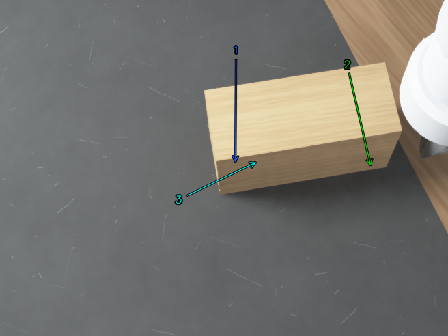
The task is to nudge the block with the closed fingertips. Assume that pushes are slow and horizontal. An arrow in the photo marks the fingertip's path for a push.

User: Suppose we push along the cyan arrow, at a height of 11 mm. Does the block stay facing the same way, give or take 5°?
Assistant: Yes
